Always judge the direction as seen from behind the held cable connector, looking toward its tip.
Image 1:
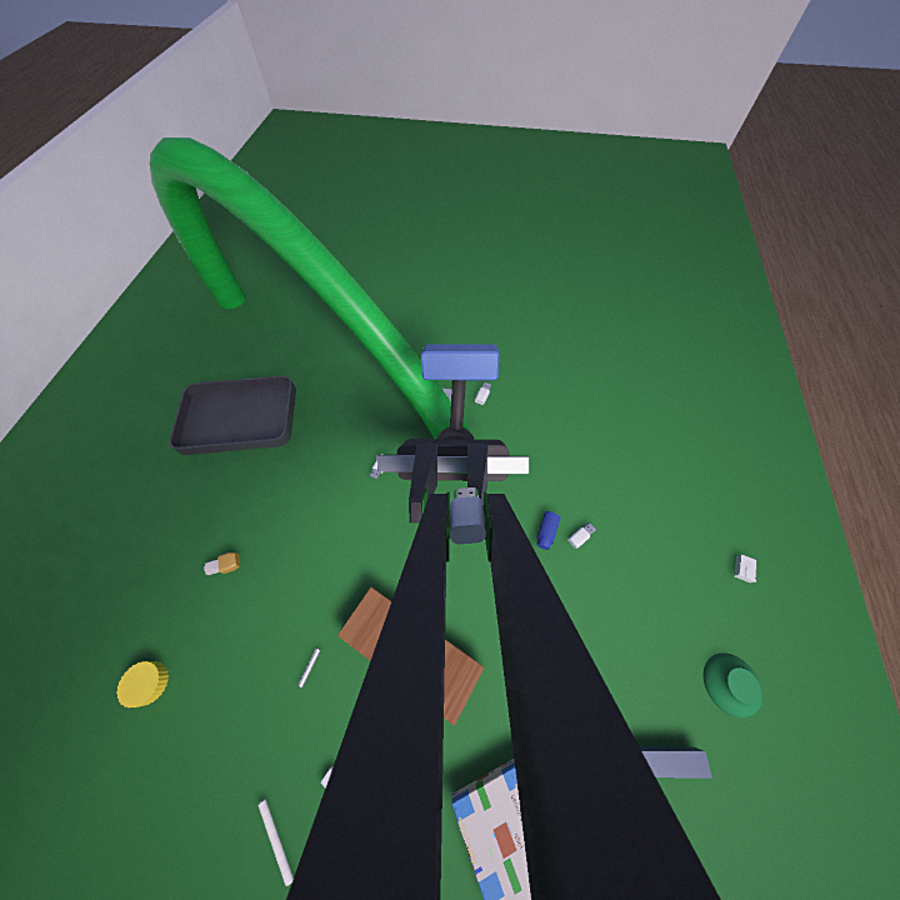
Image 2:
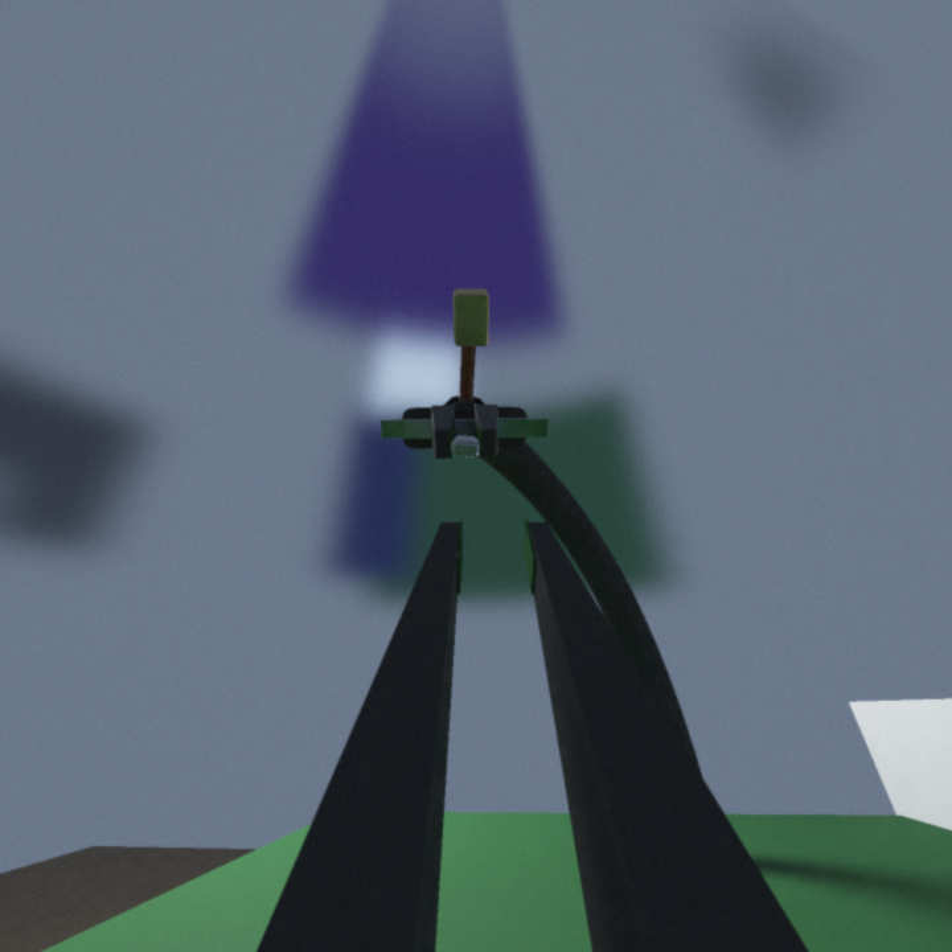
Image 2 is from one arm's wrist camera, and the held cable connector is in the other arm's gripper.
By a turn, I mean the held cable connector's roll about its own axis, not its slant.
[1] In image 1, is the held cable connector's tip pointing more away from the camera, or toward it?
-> away

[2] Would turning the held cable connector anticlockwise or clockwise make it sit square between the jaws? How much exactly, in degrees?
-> clockwise, 6°
